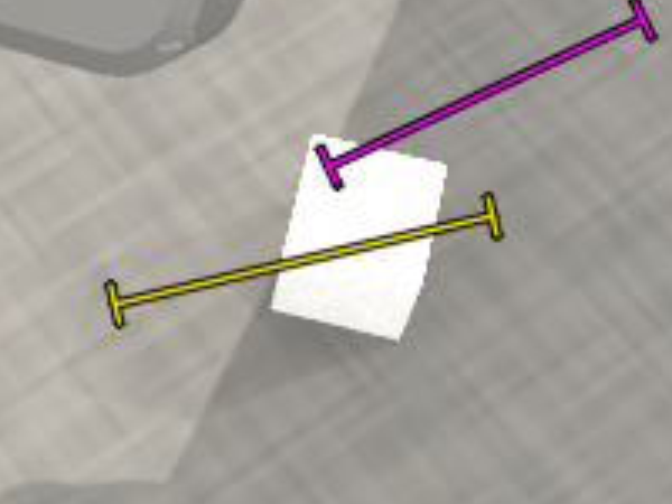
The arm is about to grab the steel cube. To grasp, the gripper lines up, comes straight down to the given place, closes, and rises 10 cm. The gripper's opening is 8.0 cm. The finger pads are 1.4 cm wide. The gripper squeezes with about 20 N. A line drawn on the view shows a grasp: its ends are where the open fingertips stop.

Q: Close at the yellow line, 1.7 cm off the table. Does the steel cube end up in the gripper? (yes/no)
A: yes
